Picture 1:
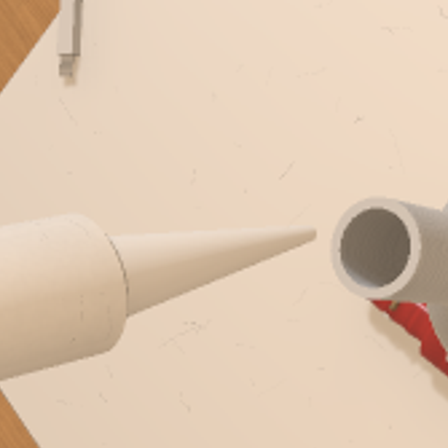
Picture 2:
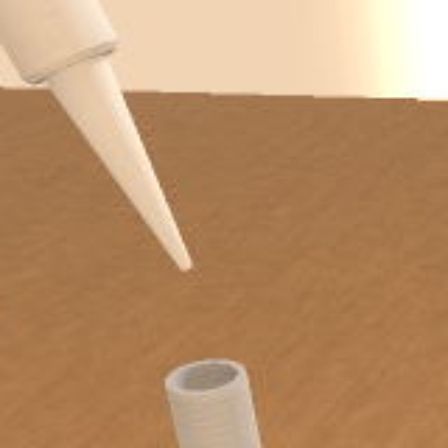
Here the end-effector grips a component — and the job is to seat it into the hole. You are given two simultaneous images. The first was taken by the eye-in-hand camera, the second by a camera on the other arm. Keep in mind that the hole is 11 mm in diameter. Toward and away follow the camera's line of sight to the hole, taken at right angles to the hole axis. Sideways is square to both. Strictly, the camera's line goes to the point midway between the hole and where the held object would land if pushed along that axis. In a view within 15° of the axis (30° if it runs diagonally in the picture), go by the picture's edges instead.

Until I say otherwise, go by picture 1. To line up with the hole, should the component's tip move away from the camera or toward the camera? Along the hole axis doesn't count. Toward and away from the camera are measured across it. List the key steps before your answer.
Picture 1: tip at (311, 232), hole at (374, 248)
Picture 2: tip at (187, 268), hole at (205, 376)
Let g be the gap along the axis, d the offset away from picture 1's camera, and s the offset downward in picture 1
s ≈ -0.7 mm
In picture 1 it looks 8.2 mm out along the axis: 0.47 g + 0.88 d = 8.2
In picture 2 it looks 17.9 mm out along the axis: 0.91 g + 0.41 d - 0.04 s = 17.9
Solving: g = 20.3 mm, d = -1.5 mm
=> Away
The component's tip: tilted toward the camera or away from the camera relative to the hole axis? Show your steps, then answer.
Tip at (311, 232)
30 mm back along its center line: (117, 276)
If it were straight, that would be at (169, 210)
The difference has a component of 54.4 px away from the camera
At about 7.37 px/mm, that's 54.4 / 7.37 = 7.4 mm
Its tail end leans asin(7.4 / 30) = 14° that way, so its tip points toward the camera
=> Toward
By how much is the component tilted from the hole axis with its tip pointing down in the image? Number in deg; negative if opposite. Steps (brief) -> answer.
Tip at (311, 232)
30 mm back along its center line: (117, 276)
If it were straight, that would be at (169, 210)
The difference has a component of 75.4 px down in the image
At about 9.29 px/mm, that's 75.4 / 9.29 = 8.1 mm
Its tail end leans asin(8.1 / 30) = 16° that way, so its tip points up in the image
=> -16
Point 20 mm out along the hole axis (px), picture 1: (301, 236)
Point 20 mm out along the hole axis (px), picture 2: (181, 268)
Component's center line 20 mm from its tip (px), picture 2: (122, 152)
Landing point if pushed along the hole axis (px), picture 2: (211, 379)
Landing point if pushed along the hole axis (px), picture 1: (385, 244)
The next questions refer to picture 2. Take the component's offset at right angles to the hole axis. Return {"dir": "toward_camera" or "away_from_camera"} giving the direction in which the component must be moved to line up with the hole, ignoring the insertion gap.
{"dir": "away_from_camera"}
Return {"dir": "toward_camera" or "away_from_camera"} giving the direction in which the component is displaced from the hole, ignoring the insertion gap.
{"dir": "toward_camera"}
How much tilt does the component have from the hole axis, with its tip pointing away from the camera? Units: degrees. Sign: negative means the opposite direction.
-13
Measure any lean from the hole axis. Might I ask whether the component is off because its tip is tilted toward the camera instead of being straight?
Yes
